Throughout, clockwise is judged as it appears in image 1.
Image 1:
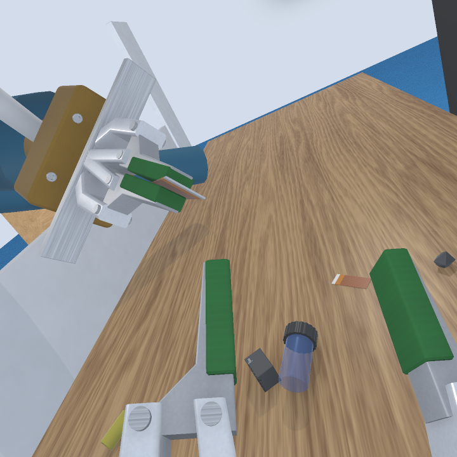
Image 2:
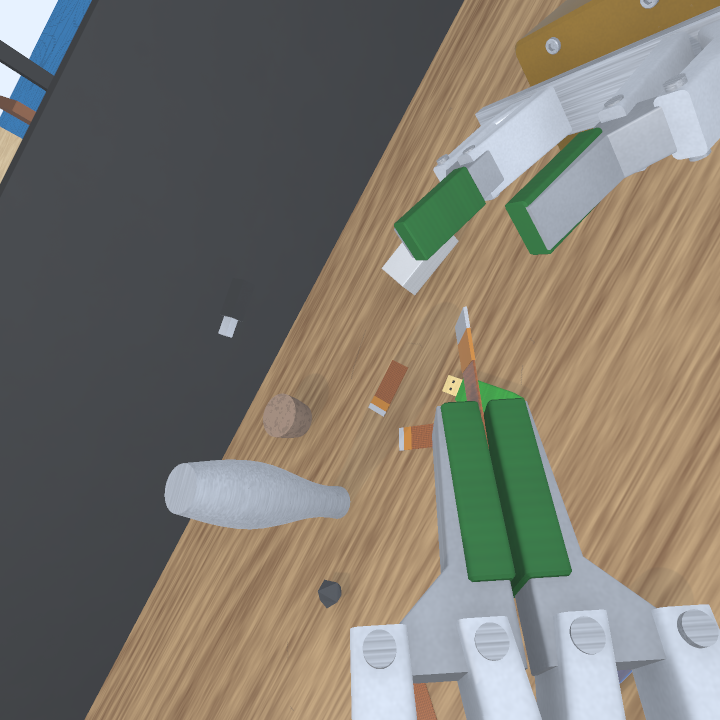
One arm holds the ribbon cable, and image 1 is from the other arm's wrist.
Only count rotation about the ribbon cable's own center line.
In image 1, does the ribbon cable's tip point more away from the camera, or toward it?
toward

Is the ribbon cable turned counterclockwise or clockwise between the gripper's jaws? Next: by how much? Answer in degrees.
clockwise, 4 deg

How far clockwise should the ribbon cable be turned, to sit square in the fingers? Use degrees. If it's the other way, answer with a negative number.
-4
